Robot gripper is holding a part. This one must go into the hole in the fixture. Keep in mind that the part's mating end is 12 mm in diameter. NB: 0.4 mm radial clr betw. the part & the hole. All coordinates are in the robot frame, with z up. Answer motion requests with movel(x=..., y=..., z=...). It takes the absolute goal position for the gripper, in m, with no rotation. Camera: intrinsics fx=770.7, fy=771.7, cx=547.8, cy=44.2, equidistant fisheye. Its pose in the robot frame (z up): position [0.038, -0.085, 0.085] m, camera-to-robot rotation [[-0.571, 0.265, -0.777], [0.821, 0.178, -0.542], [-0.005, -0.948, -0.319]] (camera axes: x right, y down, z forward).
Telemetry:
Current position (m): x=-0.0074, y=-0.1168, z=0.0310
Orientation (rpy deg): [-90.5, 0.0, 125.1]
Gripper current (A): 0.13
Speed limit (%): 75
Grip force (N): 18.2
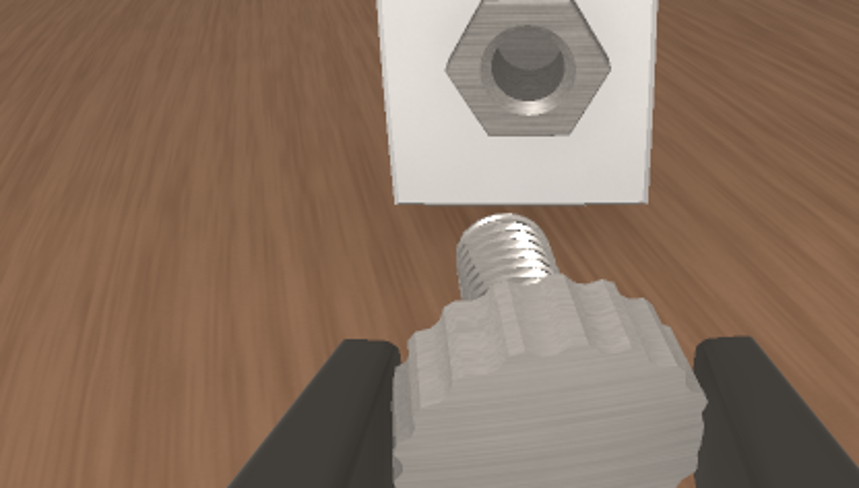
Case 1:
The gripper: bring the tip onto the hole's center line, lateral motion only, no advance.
movel(x=-0.0089, y=-0.1147, z=0.0387)
